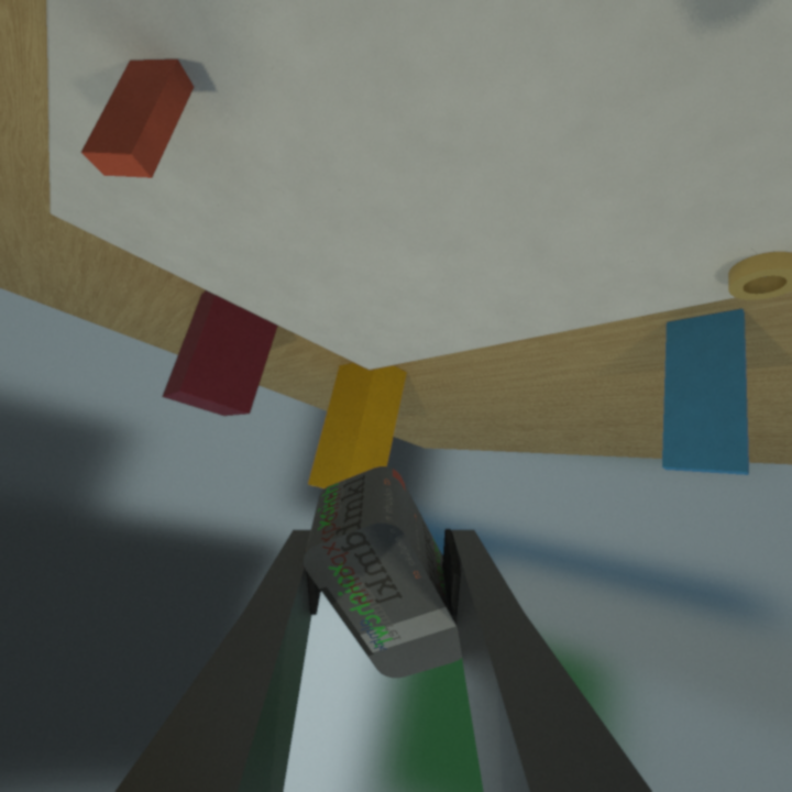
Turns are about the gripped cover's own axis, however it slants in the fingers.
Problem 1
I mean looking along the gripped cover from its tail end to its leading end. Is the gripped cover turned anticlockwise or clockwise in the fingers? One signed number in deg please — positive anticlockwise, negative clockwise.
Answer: 25
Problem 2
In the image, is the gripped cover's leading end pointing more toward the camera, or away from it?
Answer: Away
